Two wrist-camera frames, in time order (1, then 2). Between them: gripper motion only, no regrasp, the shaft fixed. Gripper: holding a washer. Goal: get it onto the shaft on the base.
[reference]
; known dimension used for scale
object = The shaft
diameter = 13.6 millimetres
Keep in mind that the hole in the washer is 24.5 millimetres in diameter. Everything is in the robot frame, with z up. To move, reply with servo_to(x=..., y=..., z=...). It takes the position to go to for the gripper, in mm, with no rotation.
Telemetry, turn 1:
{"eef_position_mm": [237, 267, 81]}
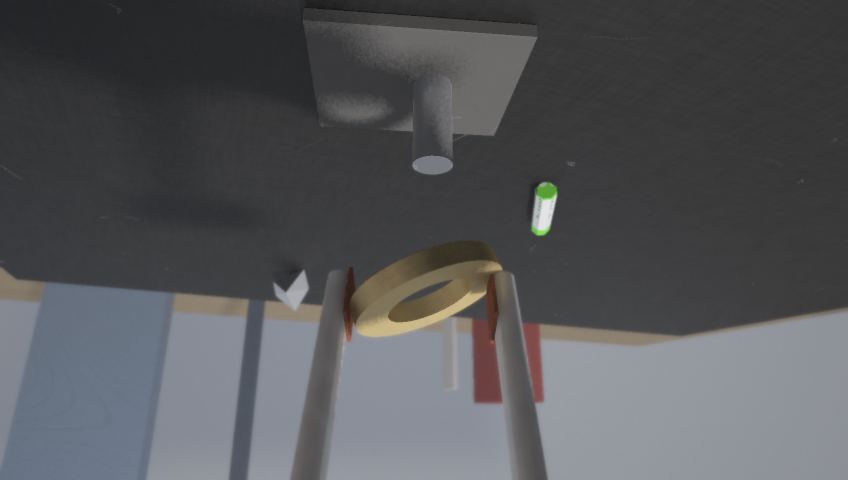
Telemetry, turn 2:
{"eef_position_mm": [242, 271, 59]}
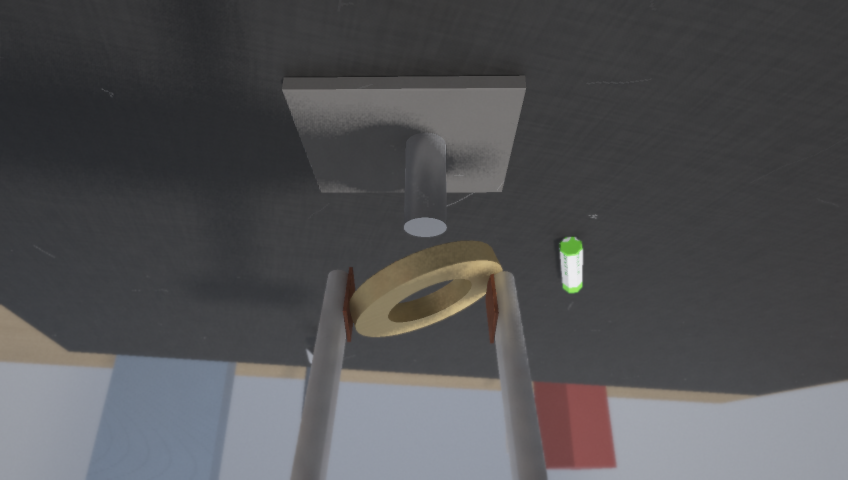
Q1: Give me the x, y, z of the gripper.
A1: [242, 271, 59]
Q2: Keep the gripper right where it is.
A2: servo_to(x=242, y=271, z=59)
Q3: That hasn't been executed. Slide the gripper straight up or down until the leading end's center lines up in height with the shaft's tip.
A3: servo_to(x=242, y=271, z=36)
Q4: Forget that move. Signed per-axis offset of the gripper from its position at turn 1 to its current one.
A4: [5, 4, -22]
